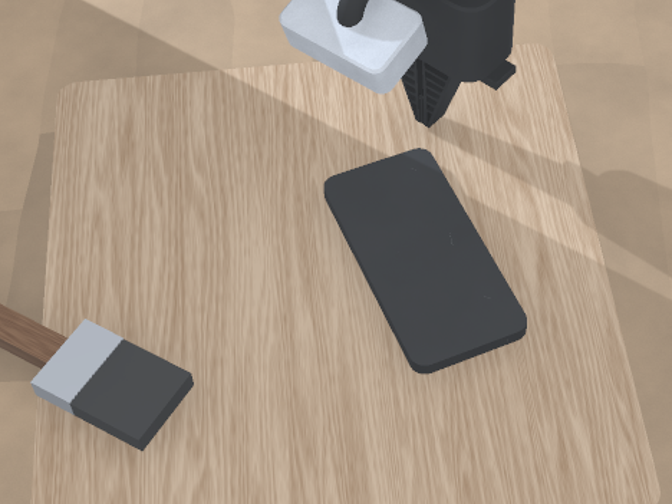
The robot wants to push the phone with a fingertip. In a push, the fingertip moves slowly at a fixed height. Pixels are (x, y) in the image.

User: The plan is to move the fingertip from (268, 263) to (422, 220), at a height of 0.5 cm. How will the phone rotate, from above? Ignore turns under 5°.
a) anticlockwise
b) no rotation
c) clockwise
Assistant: c

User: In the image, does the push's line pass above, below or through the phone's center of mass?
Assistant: Above it

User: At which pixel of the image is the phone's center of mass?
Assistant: (421, 254)

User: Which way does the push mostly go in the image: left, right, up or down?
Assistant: right
